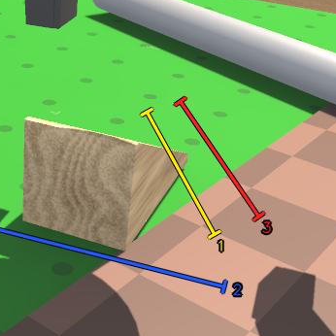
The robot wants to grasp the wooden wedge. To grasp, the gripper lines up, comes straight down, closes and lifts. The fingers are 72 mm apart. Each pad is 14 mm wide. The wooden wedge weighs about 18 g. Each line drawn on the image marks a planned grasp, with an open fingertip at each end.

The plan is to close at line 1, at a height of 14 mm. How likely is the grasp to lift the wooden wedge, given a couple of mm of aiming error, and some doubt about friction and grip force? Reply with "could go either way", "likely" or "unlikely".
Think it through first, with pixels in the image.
Open fingertips: (146, 112) and (214, 234)
Way in: clear.
The fingers overlap it by 8 mm from their tips.
They meet a corner or a slope.
That's too steep for friction to hold.
Answer: unlikely
